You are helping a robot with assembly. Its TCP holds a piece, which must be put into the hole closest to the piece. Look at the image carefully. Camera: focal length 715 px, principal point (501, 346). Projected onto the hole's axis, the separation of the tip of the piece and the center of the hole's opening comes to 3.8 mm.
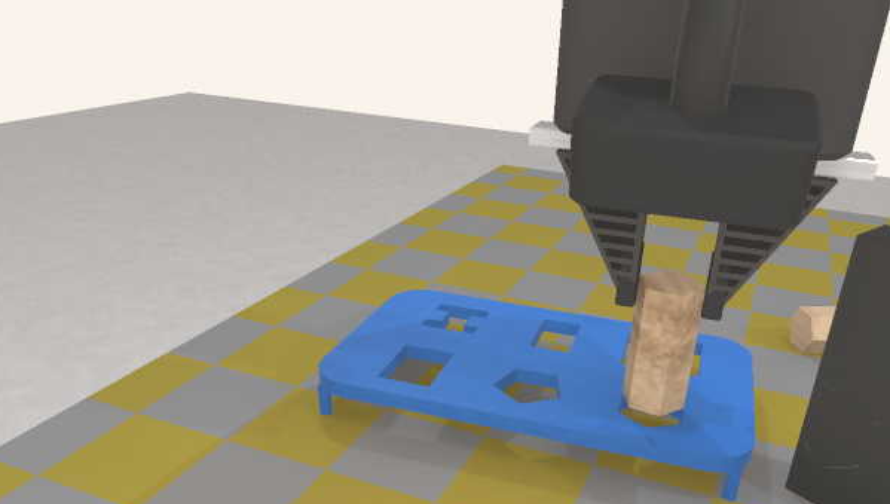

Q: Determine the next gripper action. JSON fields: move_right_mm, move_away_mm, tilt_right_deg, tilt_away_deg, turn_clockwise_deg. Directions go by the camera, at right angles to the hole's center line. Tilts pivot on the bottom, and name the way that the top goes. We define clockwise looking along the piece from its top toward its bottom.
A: {"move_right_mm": 0.1, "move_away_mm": -0.1, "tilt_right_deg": 0, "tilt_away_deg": 1, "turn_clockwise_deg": 18}
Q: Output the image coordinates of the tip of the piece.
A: (652, 399)
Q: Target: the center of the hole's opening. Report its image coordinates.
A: (651, 408)
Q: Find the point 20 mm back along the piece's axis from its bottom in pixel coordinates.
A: (660, 352)
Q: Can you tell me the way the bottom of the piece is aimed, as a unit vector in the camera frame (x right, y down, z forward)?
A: [-0.04, 0.88, 0.48]
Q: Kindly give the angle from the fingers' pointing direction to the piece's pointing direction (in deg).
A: 2
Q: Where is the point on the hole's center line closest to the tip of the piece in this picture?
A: (652, 399)
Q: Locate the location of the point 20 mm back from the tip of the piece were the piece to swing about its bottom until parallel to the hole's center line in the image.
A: (660, 352)
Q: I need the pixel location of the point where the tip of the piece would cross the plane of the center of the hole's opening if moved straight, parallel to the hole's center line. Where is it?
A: (651, 408)
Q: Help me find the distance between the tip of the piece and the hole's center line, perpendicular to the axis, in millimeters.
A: 0.1
